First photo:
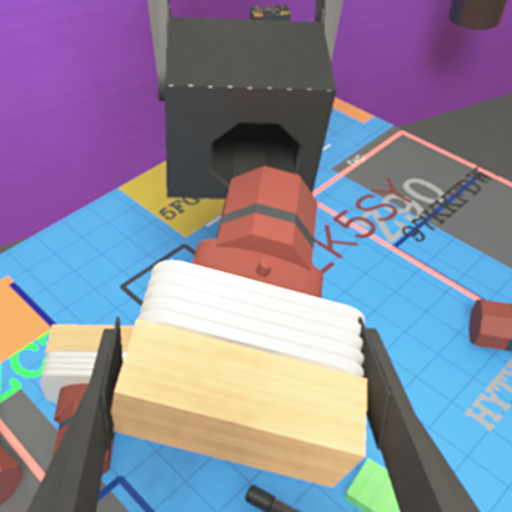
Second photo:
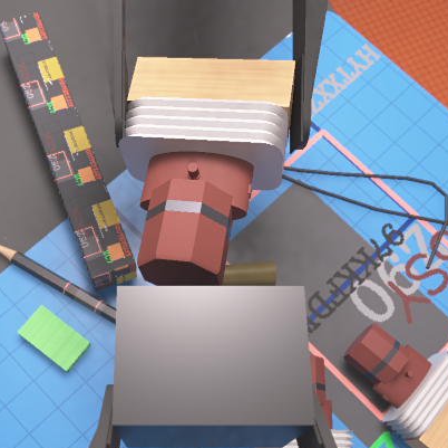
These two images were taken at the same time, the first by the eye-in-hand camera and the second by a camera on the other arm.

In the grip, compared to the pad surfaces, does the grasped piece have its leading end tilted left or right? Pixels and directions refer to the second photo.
left

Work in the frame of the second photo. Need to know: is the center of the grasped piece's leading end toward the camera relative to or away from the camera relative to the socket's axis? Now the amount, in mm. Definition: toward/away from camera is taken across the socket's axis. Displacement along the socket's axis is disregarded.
away, 2.8 mm

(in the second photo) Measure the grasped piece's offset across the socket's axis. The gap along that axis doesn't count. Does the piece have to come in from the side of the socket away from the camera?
Yes

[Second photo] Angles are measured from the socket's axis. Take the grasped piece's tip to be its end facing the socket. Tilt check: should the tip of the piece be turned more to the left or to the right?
right

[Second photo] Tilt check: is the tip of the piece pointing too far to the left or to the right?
left

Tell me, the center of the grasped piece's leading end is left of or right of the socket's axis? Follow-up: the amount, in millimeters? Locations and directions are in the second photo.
left, 4.6 mm

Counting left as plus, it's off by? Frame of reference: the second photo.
4.6 mm

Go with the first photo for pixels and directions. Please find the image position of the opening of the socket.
(254, 159)

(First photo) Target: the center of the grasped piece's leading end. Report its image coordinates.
(270, 200)

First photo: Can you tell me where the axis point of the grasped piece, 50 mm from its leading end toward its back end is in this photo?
(249, 329)

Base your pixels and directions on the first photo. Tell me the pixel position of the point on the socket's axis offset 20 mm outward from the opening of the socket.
(257, 202)

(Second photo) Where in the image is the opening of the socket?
(193, 319)

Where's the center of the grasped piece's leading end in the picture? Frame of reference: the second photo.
(179, 277)

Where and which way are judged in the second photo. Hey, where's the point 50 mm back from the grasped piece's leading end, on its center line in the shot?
(203, 152)

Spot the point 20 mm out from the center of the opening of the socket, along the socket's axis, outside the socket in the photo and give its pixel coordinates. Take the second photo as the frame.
(193, 262)

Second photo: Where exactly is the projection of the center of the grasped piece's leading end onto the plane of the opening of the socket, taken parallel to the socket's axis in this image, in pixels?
(179, 322)

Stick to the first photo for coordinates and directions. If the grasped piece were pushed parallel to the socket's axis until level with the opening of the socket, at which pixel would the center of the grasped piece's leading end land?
(267, 166)

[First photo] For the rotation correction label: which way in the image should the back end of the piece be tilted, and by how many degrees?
Right, 10°

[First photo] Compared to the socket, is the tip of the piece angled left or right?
Right.
